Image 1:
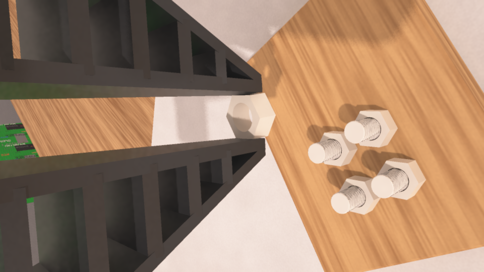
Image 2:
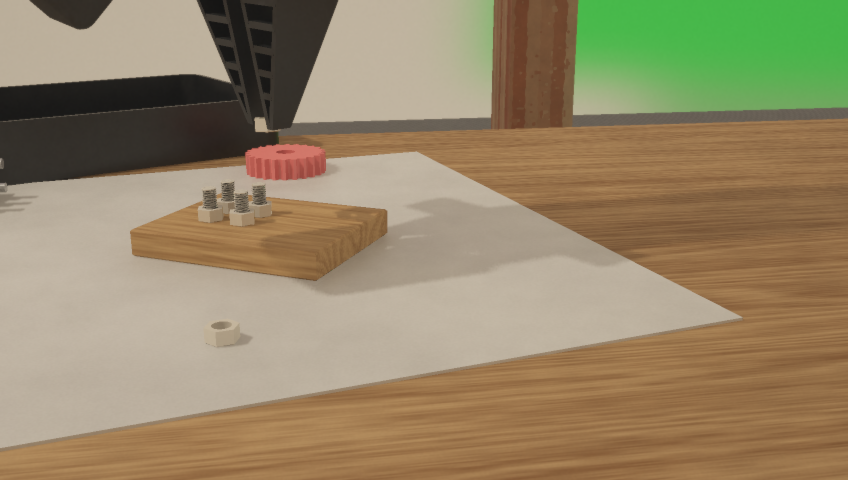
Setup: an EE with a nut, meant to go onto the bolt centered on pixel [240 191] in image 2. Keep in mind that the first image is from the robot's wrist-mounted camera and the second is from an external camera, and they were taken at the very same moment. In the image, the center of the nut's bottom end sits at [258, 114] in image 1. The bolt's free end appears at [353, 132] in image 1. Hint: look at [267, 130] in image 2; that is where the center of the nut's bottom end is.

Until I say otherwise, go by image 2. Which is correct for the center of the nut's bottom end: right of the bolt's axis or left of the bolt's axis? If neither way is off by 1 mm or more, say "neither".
right
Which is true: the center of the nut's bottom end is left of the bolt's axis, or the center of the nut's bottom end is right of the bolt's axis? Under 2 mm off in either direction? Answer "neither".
right
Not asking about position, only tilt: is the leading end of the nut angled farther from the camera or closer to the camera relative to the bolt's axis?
closer
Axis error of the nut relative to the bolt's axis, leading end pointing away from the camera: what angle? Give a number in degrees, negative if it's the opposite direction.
-4
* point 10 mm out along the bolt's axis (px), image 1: [332, 137]
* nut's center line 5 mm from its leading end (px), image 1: [242, 117]
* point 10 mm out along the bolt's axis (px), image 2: [239, 166]
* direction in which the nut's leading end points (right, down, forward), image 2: [0.02, 0.97, 0.23]
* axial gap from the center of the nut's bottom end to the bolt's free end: 0.0241 m
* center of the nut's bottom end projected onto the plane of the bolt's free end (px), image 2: [270, 190]
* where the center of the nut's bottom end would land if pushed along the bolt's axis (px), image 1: [320, 107]
